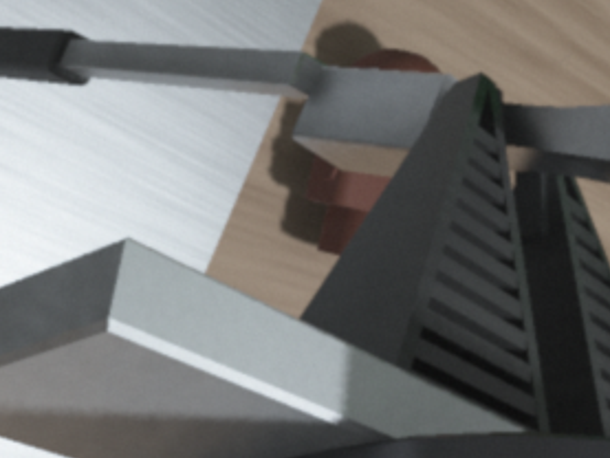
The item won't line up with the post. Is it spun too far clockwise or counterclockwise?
It's spun 5° too far clockwise.
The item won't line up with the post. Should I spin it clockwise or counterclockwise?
Spin it 5° counterclockwise.
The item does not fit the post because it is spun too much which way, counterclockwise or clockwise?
clockwise
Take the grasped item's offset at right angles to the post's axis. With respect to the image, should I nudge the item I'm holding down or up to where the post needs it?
up
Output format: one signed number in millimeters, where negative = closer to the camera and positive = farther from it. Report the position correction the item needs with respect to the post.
-4.4
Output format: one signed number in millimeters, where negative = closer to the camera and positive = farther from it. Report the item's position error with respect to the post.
4.4
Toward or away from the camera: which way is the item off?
Away from the camera
